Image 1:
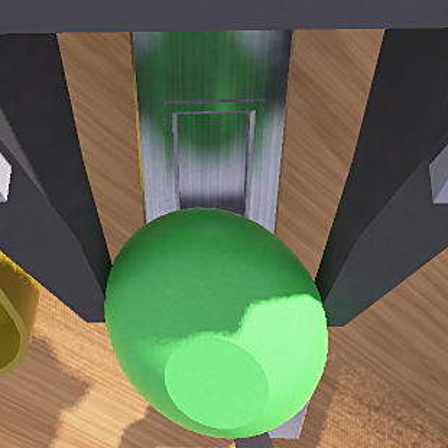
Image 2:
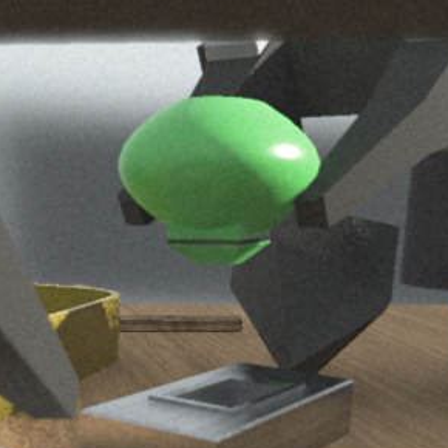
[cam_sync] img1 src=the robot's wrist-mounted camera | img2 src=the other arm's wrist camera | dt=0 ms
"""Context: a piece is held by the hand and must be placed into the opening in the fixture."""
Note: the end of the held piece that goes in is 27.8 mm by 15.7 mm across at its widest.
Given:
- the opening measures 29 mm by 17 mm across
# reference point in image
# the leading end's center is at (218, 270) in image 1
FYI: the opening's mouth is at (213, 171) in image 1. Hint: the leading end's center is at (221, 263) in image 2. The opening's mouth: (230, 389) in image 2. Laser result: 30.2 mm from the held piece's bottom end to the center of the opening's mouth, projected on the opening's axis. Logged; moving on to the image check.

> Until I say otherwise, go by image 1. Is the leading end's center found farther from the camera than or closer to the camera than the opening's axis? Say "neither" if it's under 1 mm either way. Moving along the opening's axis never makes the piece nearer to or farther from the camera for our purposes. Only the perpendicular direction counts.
farther

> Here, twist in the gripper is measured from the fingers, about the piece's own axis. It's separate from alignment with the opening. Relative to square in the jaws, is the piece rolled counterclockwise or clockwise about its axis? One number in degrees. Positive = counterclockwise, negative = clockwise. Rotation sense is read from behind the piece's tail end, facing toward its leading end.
+15.2

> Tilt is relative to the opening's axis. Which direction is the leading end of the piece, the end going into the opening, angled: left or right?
right

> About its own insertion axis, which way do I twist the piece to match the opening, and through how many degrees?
Clockwise, through 15.2 degrees.

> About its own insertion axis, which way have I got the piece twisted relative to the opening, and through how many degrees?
Counterclockwise, through 15.2 degrees.

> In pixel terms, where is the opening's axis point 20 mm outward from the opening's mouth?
(216, 218)

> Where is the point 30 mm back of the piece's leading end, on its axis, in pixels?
(217, 372)

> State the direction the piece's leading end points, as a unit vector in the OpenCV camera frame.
[0.05, -0.70, 0.71]

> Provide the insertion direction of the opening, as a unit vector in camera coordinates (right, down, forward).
[0.01, -0.70, 0.71]

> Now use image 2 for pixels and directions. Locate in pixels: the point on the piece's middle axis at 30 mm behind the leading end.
(222, 121)

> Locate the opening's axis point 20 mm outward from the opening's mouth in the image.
(234, 306)

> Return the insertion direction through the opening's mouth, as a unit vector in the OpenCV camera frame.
[-0.05, 0.96, 0.28]

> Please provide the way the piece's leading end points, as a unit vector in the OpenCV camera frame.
[-0.01, 0.97, 0.25]

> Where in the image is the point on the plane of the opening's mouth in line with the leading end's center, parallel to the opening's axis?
(216, 394)

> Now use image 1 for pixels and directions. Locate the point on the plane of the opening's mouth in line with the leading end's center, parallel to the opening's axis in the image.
(213, 194)

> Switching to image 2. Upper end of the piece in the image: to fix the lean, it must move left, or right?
right

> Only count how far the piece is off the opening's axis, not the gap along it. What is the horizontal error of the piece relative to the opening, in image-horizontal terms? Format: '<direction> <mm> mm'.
left 3.3 mm

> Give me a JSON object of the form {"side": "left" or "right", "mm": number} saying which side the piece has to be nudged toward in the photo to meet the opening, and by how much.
{"side": "right", "mm": 3.3}
